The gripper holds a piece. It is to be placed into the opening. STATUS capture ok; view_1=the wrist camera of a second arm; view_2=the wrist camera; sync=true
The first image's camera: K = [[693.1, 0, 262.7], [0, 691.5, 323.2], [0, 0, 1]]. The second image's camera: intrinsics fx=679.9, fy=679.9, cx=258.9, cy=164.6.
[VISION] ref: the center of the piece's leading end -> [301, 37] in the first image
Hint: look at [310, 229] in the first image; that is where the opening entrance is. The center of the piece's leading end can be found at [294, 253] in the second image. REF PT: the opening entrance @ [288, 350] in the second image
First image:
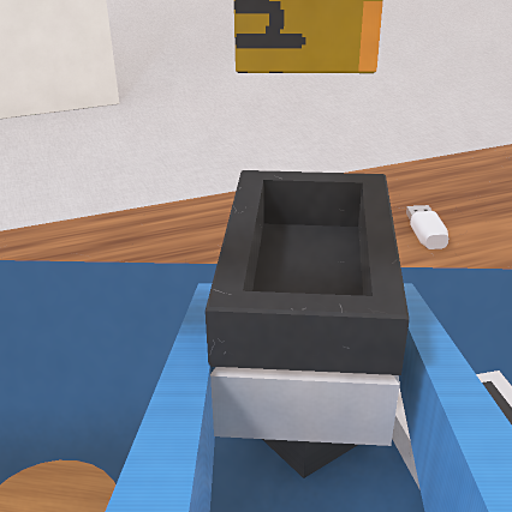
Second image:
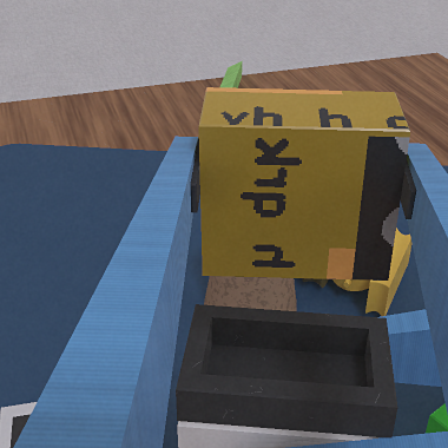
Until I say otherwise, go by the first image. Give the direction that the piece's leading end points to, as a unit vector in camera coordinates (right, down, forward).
[0.00, 0.82, 0.58]
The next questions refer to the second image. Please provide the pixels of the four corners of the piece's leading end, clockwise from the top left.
[208, 228], [376, 232], [388, 281], [202, 276]
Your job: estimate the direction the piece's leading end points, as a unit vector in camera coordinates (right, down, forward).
[-0.02, 0.87, 0.50]
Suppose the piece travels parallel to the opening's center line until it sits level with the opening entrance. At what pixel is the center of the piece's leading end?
[287, 357]
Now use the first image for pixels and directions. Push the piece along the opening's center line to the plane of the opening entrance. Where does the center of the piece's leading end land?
[296, 228]
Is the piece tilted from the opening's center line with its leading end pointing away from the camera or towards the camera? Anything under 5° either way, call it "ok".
ok
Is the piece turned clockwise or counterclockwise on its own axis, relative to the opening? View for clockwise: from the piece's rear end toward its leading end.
counterclockwise
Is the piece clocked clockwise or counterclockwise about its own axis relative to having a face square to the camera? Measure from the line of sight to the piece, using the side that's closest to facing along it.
counterclockwise
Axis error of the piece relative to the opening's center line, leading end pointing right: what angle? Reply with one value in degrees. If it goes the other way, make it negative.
0
